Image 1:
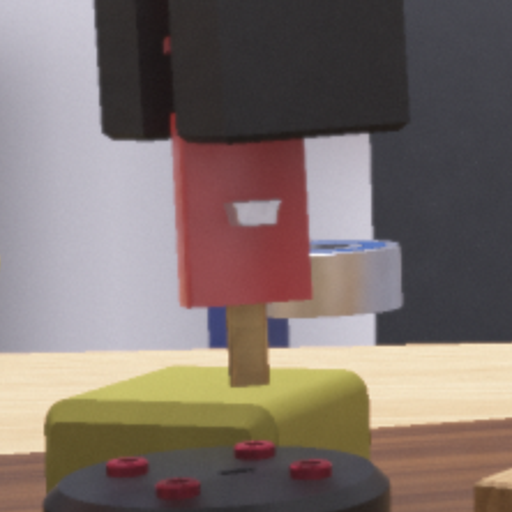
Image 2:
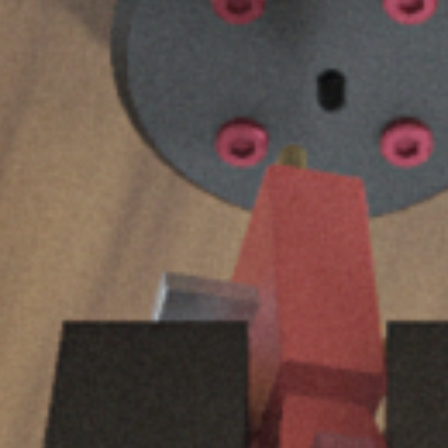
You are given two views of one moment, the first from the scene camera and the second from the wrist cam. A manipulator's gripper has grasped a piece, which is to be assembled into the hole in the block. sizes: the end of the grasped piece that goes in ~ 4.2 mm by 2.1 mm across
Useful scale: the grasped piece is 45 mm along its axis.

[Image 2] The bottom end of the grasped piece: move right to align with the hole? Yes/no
yes
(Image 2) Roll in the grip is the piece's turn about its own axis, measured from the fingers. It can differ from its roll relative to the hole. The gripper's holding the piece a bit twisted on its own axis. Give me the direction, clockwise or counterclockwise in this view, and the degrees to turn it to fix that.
Counterclockwise, 15°
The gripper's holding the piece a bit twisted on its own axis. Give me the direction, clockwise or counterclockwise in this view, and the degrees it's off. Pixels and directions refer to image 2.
Clockwise, 15°
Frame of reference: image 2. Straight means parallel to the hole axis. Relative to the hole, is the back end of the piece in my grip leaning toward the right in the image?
Yes
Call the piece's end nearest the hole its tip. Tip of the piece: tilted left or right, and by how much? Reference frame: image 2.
Left by 4°
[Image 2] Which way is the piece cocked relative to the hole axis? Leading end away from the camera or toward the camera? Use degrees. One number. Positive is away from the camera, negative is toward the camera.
0
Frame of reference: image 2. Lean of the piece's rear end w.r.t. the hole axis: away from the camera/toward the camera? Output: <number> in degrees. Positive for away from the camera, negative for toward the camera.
0
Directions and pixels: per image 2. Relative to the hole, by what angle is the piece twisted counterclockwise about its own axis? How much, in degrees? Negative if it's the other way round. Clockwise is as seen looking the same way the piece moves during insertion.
-15
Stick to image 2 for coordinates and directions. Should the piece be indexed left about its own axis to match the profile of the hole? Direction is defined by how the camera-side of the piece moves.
yes
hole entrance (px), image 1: (238, 470)
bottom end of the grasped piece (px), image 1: (249, 385)
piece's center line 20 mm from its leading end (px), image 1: (240, 192)
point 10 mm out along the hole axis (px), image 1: (235, 375)
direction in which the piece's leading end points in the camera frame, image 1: [0.06, 1.00, -0.06]
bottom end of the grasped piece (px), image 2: (288, 164)
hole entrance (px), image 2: (330, 91)
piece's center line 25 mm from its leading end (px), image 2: (308, 398)
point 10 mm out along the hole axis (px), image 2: (331, 169)
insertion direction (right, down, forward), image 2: [0.00, -0.48, 0.88]
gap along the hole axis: 9 mm
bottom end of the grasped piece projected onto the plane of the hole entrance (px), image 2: (290, 92)
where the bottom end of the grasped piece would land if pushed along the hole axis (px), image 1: (252, 475)
